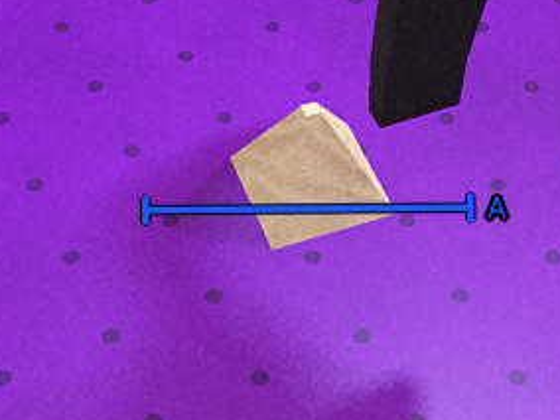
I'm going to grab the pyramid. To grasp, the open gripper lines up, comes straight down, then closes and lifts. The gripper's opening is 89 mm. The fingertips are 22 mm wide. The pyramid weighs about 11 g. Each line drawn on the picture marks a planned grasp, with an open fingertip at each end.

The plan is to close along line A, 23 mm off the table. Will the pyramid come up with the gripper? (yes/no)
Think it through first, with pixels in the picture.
Open fingertips: [145, 210] and [470, 207]
Way in: clear.
Between the pads: nothing. They close 9 mm to the side of it.
Answer: no
